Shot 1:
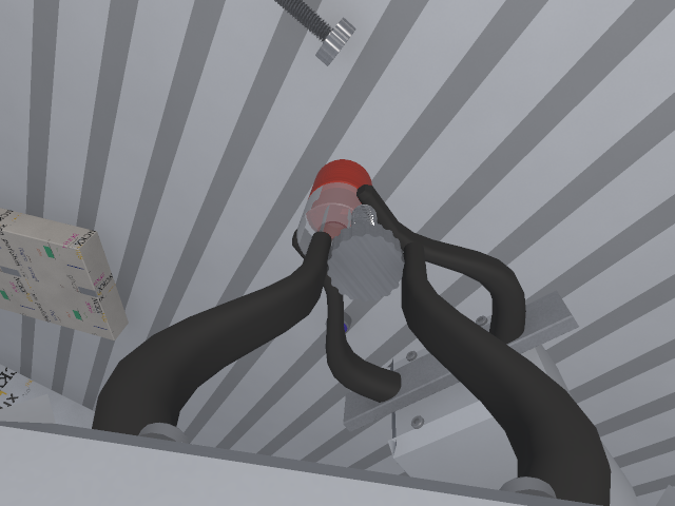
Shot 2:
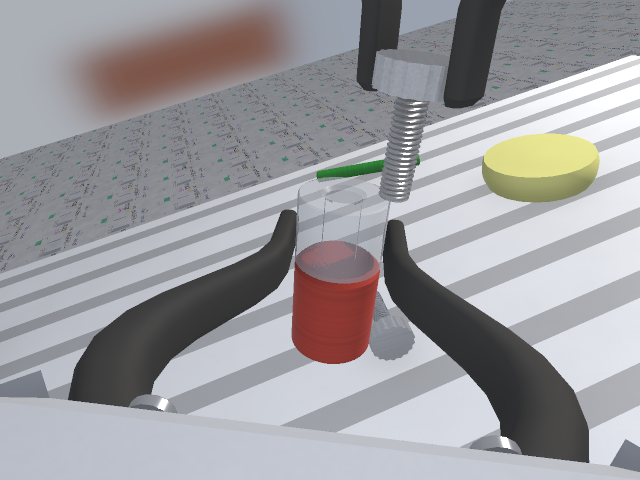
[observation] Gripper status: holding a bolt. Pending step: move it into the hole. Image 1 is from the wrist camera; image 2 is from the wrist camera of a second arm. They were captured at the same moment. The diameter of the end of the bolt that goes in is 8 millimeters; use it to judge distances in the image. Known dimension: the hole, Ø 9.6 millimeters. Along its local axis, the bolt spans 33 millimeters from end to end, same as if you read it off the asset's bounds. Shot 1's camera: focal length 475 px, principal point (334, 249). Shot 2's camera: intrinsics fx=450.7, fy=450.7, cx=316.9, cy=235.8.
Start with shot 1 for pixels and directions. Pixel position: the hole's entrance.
(333, 238)
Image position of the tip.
(364, 215)
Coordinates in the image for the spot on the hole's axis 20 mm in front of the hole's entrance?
(327, 269)
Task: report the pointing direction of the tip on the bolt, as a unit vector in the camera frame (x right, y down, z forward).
[0.04, -0.46, 0.89]
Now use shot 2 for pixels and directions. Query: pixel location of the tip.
(393, 196)
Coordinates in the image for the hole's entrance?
(344, 193)
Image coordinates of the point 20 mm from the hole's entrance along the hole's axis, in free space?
(352, 114)
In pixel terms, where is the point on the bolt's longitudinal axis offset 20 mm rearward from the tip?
(408, 117)
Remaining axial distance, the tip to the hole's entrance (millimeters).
0.3 mm
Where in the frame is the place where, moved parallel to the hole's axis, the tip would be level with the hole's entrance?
(393, 197)
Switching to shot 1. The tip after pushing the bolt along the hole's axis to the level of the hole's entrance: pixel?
(364, 215)
